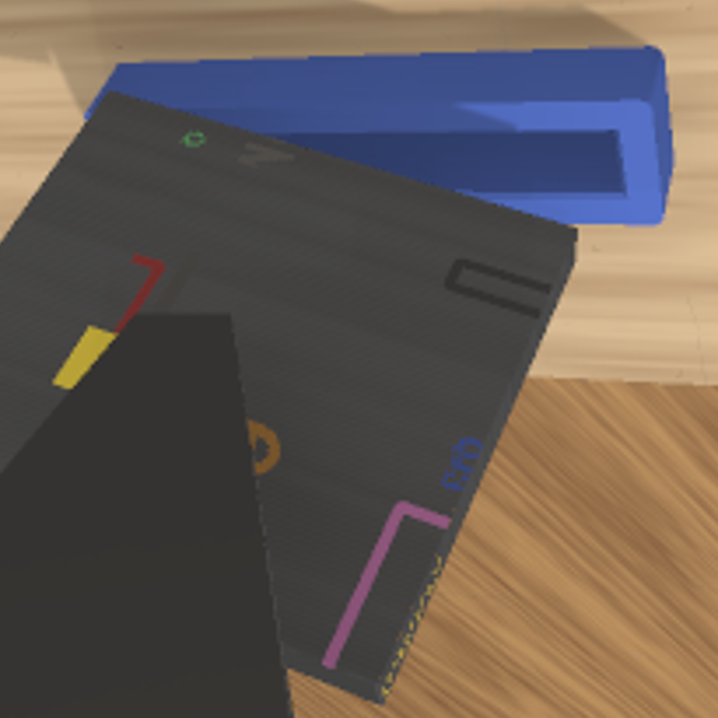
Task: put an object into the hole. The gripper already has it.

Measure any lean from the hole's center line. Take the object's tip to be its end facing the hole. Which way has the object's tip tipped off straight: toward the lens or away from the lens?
Toward the lens, by 12°.
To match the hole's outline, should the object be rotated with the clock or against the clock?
against
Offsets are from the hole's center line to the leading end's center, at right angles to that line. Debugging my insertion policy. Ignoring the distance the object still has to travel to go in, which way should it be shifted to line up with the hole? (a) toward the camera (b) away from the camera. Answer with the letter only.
b
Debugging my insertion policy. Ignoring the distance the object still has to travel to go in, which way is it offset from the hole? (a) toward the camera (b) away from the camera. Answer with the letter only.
a
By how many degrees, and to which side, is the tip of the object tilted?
5° to the right
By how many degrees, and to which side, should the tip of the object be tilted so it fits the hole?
5° to the left
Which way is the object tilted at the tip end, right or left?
Right
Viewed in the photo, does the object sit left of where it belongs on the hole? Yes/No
Yes
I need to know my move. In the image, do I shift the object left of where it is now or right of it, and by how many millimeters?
Right of it, 2.0 mm
